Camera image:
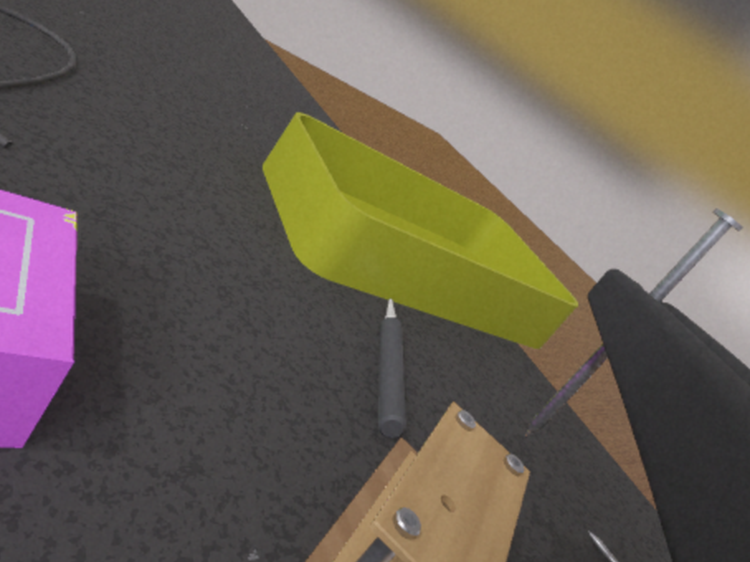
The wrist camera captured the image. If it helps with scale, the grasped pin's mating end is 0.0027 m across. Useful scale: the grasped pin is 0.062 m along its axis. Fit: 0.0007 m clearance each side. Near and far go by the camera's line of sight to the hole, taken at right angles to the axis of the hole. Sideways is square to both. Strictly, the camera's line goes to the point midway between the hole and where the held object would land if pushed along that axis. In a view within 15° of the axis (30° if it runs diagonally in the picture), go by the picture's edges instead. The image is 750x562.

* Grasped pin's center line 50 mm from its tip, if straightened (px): [683, 264]
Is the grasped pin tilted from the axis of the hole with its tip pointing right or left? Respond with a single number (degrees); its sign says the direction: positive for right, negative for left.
0
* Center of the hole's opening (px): [448, 503]
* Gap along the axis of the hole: 2.27 cm
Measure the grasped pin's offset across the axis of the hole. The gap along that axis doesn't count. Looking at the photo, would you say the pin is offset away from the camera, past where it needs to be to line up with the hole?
Yes
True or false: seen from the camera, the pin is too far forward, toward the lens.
False
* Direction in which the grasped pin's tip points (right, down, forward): [-0.59, 0.77, 0.22]
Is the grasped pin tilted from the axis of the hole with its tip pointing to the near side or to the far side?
Near side
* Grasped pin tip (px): [525, 436]
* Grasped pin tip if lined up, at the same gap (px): [511, 434]
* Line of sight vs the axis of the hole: 57°
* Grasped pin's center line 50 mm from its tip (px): [685, 265]
